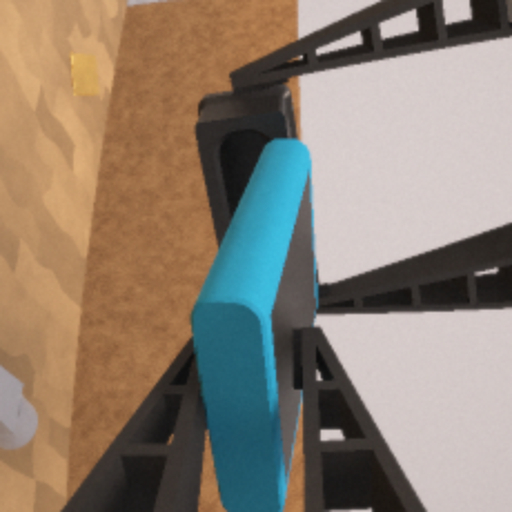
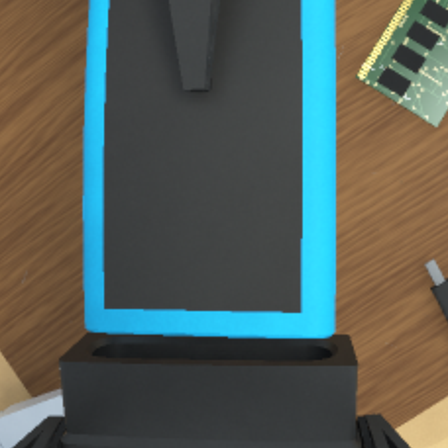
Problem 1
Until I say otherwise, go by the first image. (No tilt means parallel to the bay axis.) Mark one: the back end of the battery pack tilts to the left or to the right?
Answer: left
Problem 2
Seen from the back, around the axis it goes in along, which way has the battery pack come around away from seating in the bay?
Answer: Clockwise
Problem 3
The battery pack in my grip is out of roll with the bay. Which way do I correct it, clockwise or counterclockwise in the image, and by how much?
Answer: Counterclockwise, by 5°.
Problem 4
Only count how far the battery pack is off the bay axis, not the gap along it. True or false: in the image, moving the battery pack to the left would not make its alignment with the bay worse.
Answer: True
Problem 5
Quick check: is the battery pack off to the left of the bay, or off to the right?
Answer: It's off to the right.
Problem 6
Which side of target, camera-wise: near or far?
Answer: Near.
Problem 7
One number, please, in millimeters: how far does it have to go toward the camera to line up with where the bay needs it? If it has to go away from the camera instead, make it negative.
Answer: -2.5 mm
